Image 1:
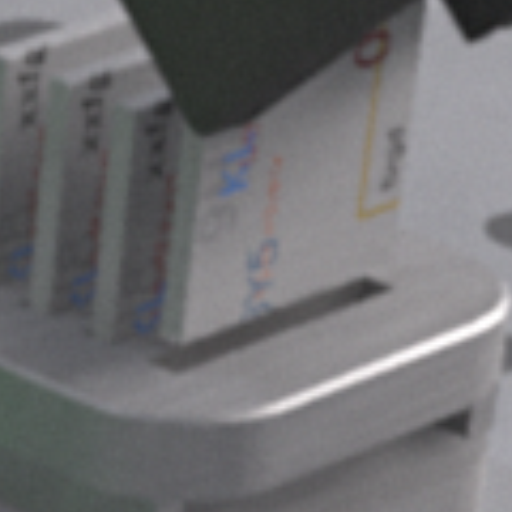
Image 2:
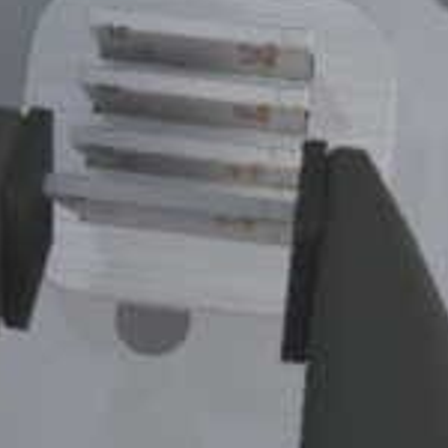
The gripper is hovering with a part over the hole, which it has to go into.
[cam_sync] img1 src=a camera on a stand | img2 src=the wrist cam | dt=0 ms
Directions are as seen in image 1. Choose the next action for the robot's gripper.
It's lined up and straight, so slide it straight in.
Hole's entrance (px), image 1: (272,323)
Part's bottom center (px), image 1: (277,299)
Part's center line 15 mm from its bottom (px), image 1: (299,119)
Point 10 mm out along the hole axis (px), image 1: (286,205)
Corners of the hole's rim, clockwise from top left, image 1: (145,360), (364,275), (396,288), (176,374)
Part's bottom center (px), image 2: (187,221)
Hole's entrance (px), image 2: (187,221)
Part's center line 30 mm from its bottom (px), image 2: (169,200)
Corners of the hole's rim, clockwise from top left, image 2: (81,195), (297,220), (295,246), (78,221)
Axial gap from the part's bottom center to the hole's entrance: 2 mm
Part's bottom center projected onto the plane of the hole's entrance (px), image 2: (188,223)
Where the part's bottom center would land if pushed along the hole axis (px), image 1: (274,324)

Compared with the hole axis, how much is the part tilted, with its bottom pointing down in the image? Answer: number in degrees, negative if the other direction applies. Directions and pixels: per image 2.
0
